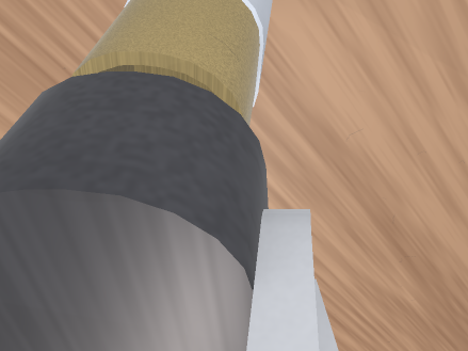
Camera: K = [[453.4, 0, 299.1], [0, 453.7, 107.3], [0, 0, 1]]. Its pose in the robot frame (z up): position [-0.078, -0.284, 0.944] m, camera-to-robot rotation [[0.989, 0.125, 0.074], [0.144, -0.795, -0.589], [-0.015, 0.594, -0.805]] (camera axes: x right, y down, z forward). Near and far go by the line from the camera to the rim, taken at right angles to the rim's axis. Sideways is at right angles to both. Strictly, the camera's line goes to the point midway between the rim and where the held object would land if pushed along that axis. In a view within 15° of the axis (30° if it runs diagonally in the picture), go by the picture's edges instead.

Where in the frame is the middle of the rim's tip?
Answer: (157, 151)
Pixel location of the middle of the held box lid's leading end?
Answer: (154, 197)
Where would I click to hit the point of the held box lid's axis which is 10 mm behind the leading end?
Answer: (128, 270)
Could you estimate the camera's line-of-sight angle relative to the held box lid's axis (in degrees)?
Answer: 48
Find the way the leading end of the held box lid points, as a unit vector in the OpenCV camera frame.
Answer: [0.00, -0.56, 0.83]
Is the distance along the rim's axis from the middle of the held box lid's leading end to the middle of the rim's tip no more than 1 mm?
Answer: no
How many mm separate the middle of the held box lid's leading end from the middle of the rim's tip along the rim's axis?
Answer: 9 mm
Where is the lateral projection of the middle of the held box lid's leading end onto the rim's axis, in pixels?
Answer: (137, 202)
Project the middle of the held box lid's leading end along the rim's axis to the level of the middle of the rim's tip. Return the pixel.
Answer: (173, 146)
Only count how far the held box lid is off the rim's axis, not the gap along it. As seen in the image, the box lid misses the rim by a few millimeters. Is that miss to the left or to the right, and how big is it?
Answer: To the right, 2 mm
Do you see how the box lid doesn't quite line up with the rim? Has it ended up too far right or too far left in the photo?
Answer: It's ended up too far right.
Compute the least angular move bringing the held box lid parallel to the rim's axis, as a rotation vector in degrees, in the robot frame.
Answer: [2, -1, 0]
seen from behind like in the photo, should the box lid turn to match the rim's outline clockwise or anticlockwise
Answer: clockwise
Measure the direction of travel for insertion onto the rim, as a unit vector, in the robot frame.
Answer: [0.00, 0.00, -1.00]
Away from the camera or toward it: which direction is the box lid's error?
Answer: Toward the camera.
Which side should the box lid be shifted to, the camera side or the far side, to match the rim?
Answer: The far side, 2 mm.
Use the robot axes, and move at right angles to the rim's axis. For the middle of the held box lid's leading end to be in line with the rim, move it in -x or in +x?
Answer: -x
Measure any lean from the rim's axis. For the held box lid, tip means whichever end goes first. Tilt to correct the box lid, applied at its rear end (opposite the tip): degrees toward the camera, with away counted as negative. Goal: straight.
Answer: -2°
